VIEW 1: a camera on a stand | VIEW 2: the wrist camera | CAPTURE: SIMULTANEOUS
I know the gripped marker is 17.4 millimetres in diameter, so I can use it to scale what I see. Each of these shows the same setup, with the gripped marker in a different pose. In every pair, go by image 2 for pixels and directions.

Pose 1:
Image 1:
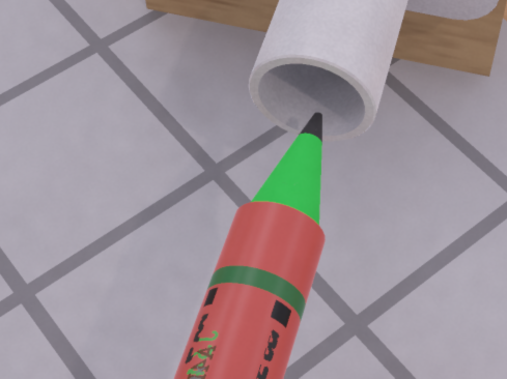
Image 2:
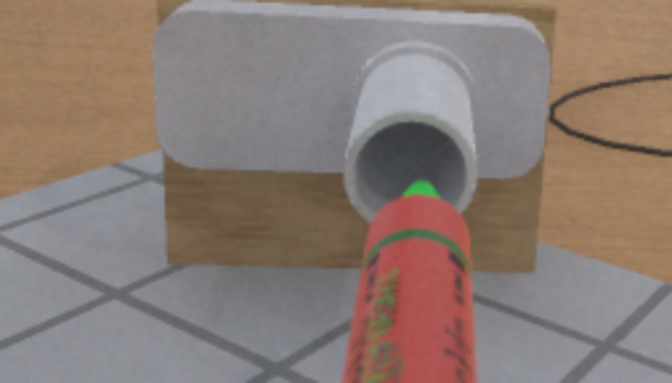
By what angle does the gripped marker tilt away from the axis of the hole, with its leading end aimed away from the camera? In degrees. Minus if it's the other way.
0
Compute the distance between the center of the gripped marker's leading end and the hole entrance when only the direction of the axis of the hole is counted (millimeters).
3.1 mm

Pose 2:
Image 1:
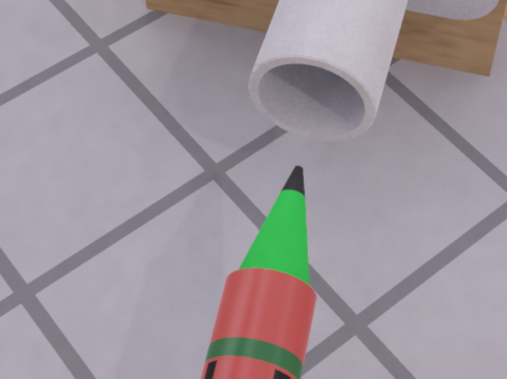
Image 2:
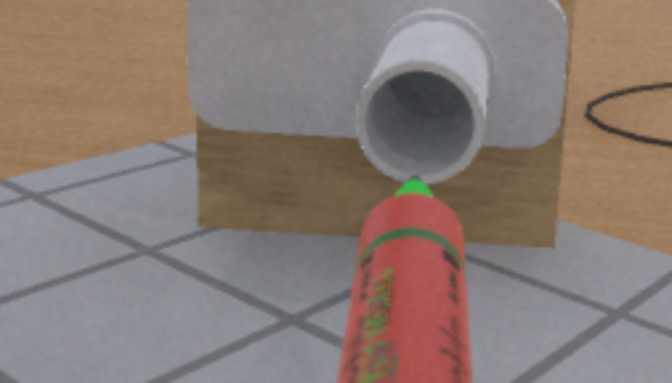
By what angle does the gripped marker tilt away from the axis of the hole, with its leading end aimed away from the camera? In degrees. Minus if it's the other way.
-1
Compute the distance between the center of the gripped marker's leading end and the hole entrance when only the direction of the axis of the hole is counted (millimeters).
11.3 mm
